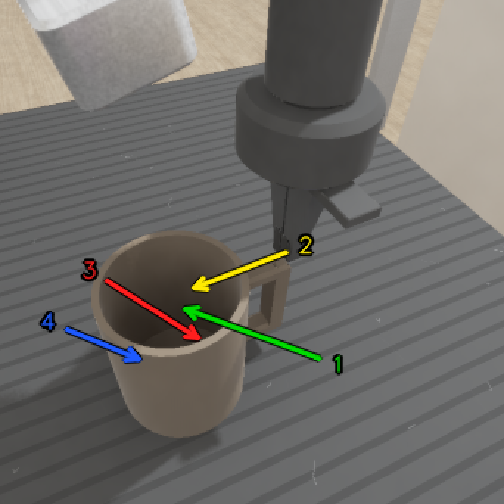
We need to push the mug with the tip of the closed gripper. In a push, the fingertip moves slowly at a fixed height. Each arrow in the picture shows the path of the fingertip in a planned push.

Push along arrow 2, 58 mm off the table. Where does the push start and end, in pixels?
From (286, 252) to (194, 287)

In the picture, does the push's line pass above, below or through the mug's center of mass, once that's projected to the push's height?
Above it

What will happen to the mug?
It slides, and turns counterclockwise by about 5° (seen from above).
